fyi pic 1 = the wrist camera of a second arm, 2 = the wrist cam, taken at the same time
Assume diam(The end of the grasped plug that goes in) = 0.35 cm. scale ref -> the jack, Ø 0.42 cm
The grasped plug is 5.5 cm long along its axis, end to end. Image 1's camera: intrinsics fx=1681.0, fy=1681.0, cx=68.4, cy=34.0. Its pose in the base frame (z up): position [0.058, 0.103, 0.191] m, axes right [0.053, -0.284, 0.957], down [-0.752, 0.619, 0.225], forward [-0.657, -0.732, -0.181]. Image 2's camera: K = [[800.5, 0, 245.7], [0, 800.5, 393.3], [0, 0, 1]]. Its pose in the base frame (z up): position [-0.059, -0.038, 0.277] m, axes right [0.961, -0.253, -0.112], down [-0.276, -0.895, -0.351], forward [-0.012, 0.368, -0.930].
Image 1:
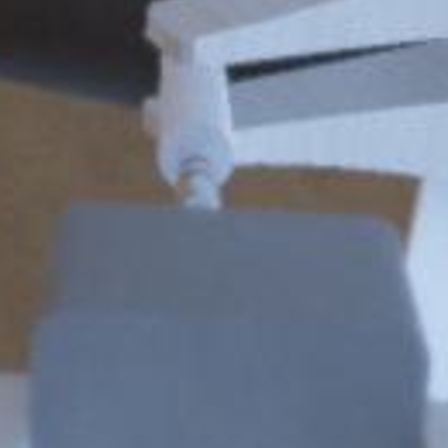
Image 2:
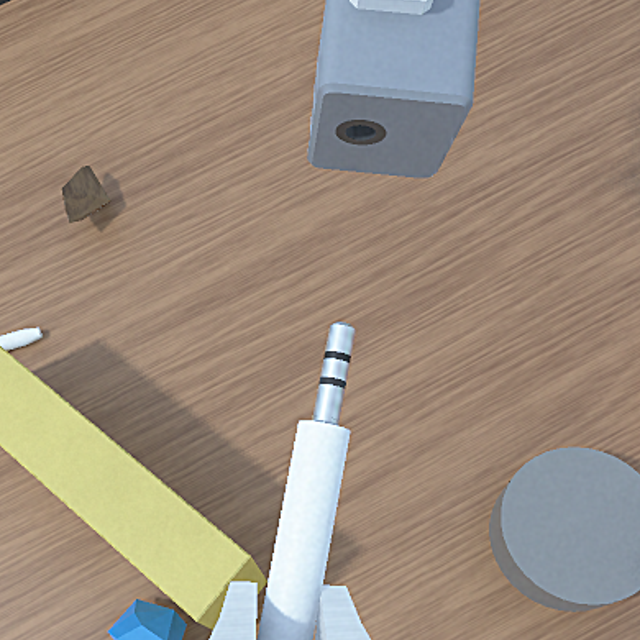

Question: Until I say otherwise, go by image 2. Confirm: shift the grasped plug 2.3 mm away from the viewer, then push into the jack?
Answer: No. That move goes the wrong way. Swing the grasped plug's rear end 5 degrees to the right, pivoting on its leading end. Shift the grasped plug 2.3 mm toward the viewer. Then guide it straight in.
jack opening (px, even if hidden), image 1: x=234, y=376
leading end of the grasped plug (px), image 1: x=198, y=208
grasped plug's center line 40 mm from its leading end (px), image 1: x=193, y=82
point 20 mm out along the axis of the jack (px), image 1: x=227, y=247
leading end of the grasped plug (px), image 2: x=343, y=324
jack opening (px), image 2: x=360, y=132
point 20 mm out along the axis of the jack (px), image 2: x=347, y=272
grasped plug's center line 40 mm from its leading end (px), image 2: x=287, y=628
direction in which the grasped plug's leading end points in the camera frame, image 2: [0.20, -0.97, 0.16]
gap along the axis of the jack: 26.5 mm
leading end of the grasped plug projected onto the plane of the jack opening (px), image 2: x=360, y=140
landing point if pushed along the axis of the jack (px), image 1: x=201, y=371
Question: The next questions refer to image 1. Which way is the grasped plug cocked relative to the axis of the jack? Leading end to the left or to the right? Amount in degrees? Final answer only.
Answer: 0 degrees
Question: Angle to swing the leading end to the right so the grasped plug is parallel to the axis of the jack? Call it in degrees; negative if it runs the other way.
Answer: 0
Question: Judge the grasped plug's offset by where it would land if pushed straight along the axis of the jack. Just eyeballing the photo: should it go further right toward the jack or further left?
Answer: It should go further right.
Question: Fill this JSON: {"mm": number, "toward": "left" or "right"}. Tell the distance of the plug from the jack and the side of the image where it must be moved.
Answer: {"mm": 2.3, "toward": "right"}
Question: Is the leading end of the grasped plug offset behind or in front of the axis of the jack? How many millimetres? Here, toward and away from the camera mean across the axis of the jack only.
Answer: in front, 0.5 mm
